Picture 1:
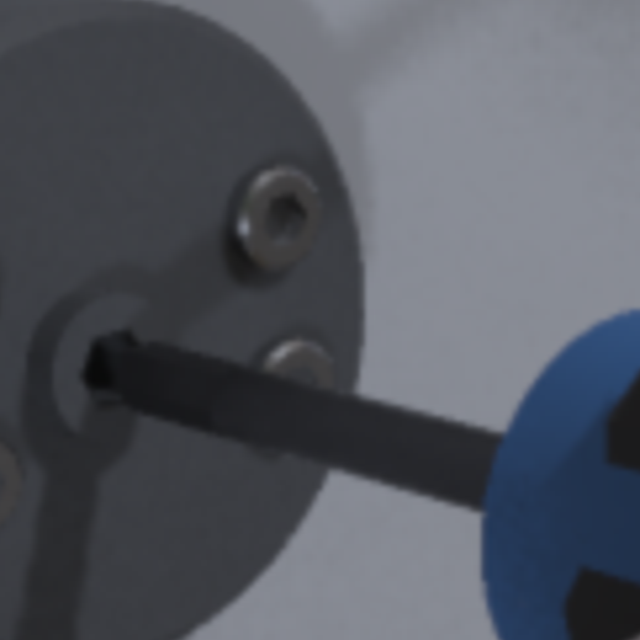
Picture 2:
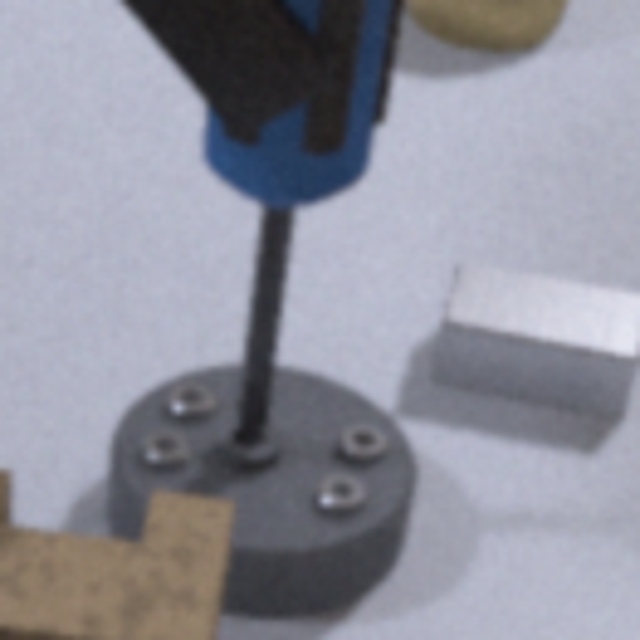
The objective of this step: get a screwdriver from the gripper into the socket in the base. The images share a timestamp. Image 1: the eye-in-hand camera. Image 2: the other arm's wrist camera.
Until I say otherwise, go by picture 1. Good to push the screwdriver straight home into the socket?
Yes. It's lined up and straight, so push it straight in.
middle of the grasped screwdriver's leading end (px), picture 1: [140, 375]
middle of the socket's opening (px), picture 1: [115, 369]
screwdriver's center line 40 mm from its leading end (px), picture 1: [599, 502]
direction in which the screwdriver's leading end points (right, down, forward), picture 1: [-0.67, -0.22, 0.71]
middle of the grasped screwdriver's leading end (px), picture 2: [251, 422]
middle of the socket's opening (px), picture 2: [248, 436]
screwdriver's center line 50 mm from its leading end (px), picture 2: [292, 99]
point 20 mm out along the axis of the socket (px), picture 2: [263, 316]
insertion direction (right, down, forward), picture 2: [-0.01, 0.70, 0.72]
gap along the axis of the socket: 2.4 mm
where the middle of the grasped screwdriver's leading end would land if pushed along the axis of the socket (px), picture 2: [249, 436]
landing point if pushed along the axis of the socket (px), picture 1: [117, 368]
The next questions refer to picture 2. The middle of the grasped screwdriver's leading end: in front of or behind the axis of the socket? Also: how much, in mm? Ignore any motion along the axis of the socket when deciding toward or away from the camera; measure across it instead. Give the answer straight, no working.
0.0 mm
